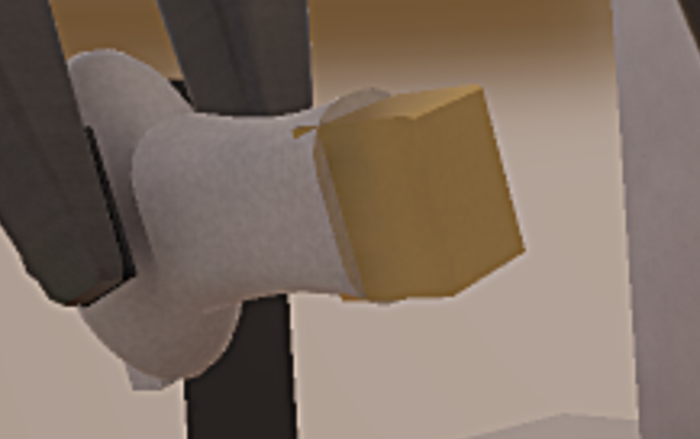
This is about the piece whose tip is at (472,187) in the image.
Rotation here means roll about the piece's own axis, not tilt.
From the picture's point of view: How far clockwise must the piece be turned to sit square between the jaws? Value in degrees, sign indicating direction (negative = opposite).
+17
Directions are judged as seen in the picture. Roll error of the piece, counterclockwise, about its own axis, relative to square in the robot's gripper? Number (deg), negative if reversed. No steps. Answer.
+17
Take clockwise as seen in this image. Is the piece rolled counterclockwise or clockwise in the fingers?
Counterclockwise
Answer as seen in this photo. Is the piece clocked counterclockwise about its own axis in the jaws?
Yes
